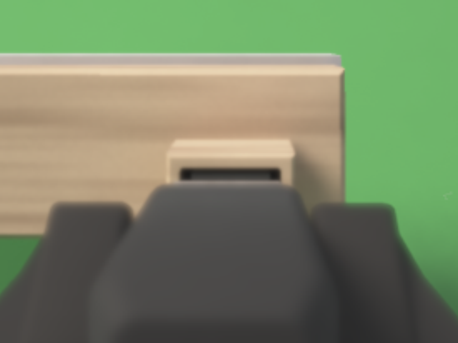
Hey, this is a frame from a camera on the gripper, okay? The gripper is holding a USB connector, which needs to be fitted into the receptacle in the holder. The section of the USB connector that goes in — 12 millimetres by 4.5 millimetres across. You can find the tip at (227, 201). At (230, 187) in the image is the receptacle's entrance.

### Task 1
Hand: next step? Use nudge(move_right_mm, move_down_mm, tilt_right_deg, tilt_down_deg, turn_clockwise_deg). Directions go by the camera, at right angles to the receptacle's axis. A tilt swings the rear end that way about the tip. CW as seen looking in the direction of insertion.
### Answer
nudge(0.2, 0.1, 0, 0, 0)
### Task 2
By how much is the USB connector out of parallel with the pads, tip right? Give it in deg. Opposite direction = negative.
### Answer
0
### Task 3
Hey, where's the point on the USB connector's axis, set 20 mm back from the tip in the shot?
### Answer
(223, 243)
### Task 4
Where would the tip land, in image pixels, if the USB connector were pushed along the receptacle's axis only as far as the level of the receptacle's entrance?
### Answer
(229, 187)
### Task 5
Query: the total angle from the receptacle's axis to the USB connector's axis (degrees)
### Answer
0°
